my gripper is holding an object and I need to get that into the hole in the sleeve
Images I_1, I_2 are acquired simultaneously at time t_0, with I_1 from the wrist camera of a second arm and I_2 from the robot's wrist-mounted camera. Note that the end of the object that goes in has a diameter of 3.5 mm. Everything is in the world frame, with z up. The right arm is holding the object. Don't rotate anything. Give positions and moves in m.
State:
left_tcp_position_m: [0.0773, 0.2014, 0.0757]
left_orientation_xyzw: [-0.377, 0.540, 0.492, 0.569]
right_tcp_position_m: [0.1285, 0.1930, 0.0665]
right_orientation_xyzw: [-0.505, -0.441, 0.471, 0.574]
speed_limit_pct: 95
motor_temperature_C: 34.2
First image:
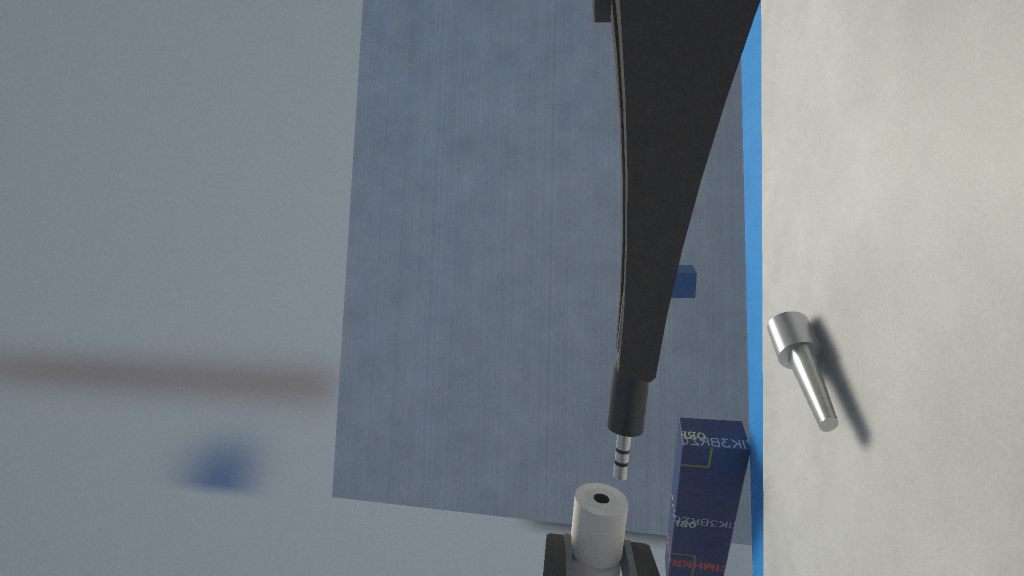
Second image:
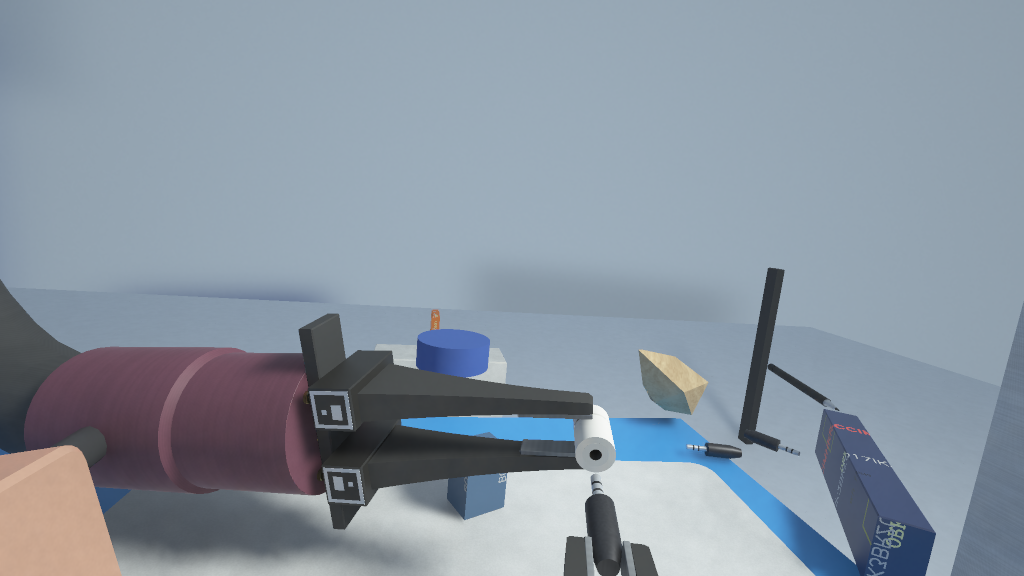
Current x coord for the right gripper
0.1285 m
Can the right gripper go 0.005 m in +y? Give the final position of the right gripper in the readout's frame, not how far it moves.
[0.1285, 0.1980, 0.0665]
